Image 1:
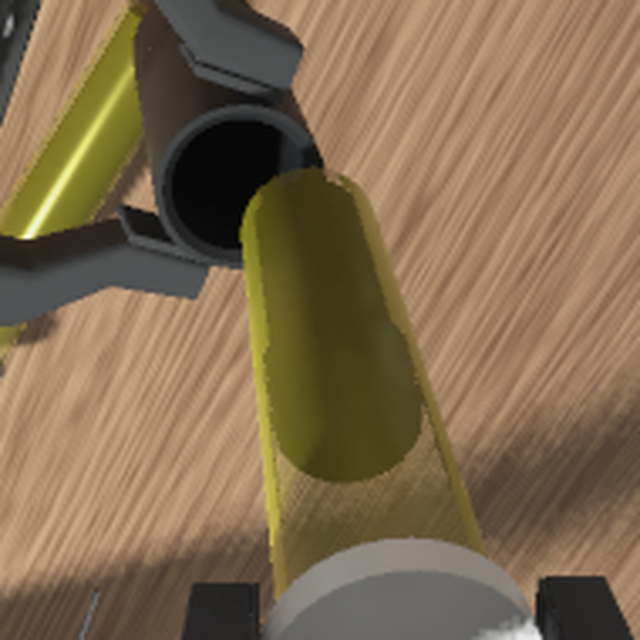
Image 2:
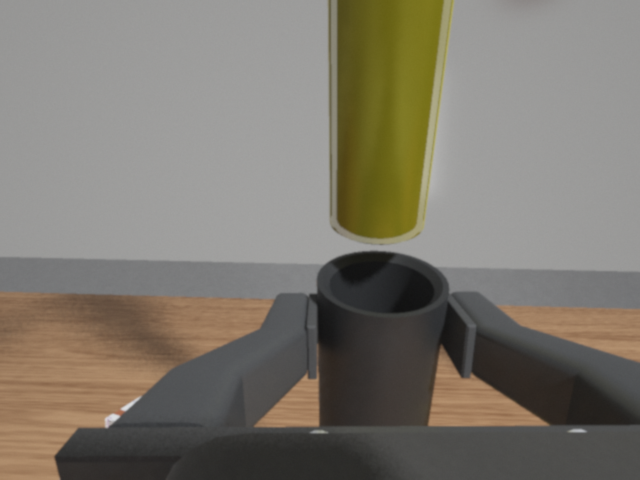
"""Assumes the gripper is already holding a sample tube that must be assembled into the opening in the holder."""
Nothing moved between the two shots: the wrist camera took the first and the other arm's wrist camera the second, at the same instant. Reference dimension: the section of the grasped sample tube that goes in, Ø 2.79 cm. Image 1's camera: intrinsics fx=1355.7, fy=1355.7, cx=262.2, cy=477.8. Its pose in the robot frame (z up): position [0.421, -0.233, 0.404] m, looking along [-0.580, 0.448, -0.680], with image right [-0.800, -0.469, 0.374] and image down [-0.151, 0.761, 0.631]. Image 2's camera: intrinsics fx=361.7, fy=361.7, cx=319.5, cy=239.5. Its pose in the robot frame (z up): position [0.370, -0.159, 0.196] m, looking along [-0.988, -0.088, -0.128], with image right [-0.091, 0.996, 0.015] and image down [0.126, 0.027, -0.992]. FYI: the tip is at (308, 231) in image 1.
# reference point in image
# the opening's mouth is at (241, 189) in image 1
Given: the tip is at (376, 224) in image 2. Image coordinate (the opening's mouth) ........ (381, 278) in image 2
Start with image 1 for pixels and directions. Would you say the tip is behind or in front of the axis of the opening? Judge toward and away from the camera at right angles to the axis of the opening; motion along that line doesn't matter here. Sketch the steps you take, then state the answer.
Image 1: tip at (308, 231), opening at (241, 189)
Image 2: tip at (376, 224), opening at (381, 278)
Let g be the gap along the axis, d the offset away from image 1's camera, and s the offset to the right in image 1
s ≈ 10.4 mm
In image 1 it looks 12.0 mm out along the axis: 0.4 g + 0.92 d - 0.04 s = 12.0
In image 2 it looks 16.2 mm out along the axis: 0.87 g + 0.39 d + 0.31 s = 16.2
Solving: g = 11.0 mm, d = 8.7 mm
Answer: behind
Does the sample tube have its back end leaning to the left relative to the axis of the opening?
yes
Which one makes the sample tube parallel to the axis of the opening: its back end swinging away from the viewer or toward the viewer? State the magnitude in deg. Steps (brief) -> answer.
Tip at (308, 231)
50 mm back along its center line: (331, 339)
If it were straight, that would be at (353, 349)
The difference has a component of 16.6 px toward the viewer
At about 4.96 px/mm, that's 16.6 / 4.96 = 3.3 mm
Its back end leans asin(3.3 / 50) = 4° that way, so its tip points away from the viewer
Answer: away, 4°
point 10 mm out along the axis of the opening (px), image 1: (246, 209)
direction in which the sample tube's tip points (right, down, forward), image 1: [-0.05, -0.53, 0.85]
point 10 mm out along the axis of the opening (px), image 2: (383, 246)
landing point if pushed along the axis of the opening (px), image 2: (374, 256)
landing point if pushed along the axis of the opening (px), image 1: (300, 210)
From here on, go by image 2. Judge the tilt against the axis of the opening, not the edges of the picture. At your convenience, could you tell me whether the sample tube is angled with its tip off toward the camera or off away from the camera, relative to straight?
Away
